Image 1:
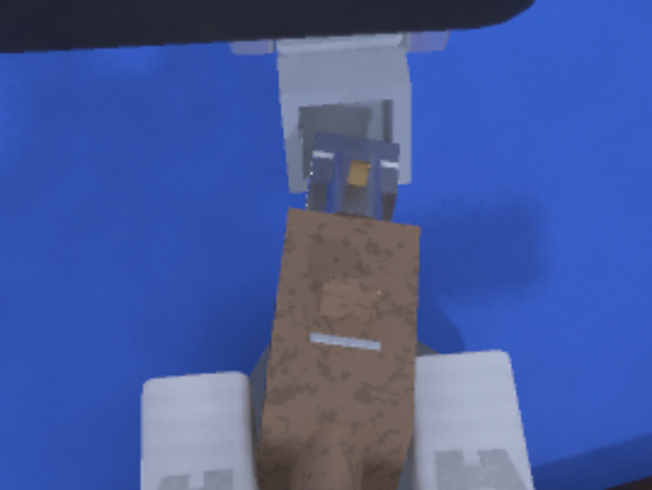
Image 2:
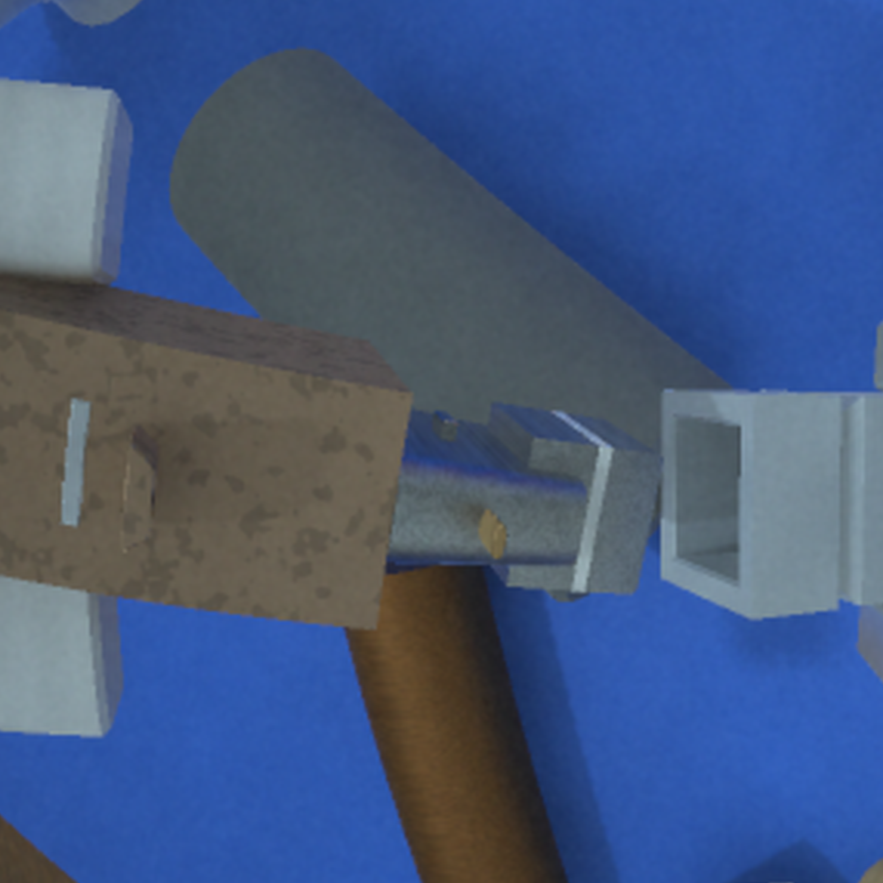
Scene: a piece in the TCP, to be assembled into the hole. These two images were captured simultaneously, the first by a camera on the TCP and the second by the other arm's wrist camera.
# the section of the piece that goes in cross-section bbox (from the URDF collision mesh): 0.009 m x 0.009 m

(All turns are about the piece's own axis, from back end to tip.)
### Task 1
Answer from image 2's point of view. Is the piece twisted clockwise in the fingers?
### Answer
yes
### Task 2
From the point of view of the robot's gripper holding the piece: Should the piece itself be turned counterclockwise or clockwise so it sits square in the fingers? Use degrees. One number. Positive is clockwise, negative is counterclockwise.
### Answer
-10
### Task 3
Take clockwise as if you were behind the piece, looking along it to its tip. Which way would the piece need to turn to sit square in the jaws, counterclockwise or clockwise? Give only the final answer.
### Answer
counterclockwise
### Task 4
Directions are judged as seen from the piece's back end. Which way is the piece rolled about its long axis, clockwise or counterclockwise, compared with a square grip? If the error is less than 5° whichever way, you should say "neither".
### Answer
clockwise
